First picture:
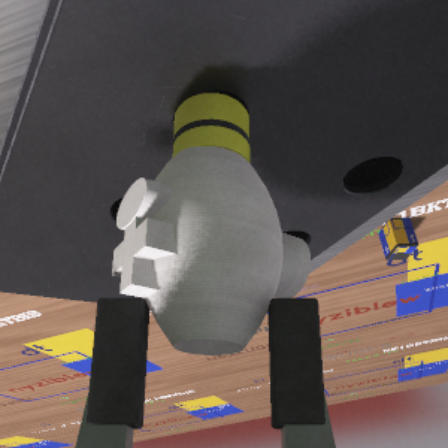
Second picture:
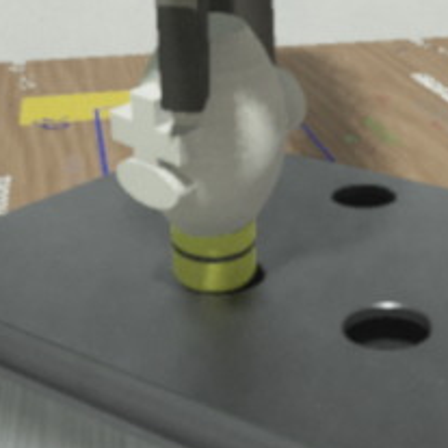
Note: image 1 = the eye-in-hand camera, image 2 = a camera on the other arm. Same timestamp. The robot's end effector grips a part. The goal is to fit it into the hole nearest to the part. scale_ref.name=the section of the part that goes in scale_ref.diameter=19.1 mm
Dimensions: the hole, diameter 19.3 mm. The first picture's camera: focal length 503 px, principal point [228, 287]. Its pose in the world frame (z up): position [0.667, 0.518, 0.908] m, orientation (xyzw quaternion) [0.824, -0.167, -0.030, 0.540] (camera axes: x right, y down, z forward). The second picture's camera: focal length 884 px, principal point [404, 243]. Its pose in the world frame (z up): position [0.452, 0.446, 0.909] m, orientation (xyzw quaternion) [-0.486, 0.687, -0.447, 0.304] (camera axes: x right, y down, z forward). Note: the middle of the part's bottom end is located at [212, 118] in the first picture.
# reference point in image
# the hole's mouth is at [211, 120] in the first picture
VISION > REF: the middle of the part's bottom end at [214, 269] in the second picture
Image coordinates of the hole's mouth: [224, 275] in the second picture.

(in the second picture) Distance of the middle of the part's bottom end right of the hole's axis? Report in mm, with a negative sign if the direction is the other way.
-2.2
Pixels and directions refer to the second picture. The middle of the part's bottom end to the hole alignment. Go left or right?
right
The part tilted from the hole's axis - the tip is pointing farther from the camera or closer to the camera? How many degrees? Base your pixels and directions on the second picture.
8.2° farther
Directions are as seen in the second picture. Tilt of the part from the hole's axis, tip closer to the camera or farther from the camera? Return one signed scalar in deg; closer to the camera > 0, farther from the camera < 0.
-8.2
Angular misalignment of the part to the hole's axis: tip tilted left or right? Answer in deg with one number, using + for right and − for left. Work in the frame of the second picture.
-2.8
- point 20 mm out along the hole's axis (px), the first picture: [221, 182]
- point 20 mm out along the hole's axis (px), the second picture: [218, 197]
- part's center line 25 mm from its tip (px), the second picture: [212, 176]
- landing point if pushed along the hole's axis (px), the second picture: [215, 275]
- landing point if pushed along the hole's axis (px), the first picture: [211, 113]
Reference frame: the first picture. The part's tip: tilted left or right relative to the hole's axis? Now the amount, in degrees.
7.8° right
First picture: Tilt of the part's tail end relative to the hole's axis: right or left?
left
